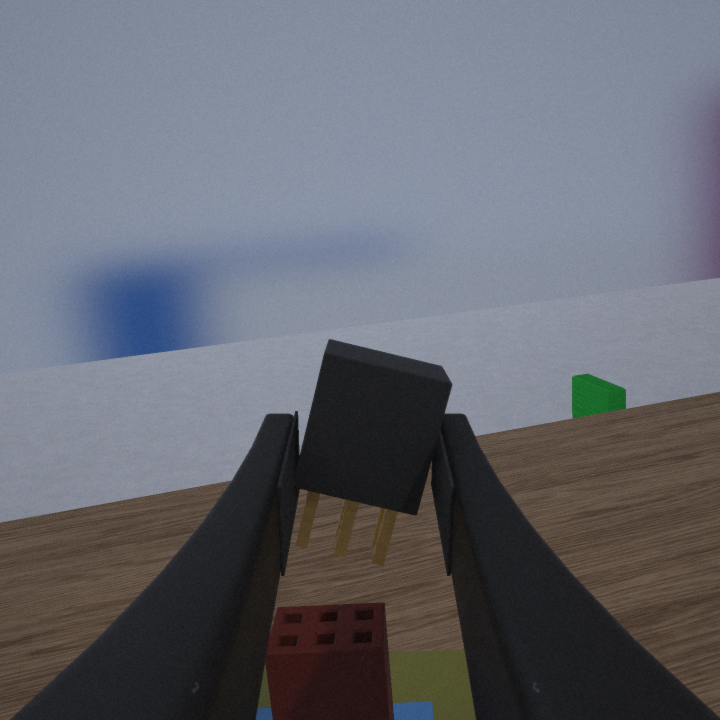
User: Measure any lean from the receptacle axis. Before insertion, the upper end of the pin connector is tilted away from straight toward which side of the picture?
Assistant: Right

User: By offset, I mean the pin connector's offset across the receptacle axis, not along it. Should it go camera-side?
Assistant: No.

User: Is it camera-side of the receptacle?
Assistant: Yes.

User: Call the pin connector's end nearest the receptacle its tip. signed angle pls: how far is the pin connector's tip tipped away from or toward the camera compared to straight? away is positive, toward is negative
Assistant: -2°

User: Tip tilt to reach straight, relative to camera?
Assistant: 2° away from the camera.

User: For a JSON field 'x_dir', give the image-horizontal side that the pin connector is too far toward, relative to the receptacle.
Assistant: right

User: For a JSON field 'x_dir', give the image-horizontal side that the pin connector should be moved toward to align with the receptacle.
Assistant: left

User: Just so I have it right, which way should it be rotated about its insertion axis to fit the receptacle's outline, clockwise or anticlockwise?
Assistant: Clockwise

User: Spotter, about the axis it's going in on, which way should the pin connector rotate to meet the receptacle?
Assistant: Clockwise

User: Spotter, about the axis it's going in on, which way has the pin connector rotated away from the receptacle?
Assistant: Counterclockwise
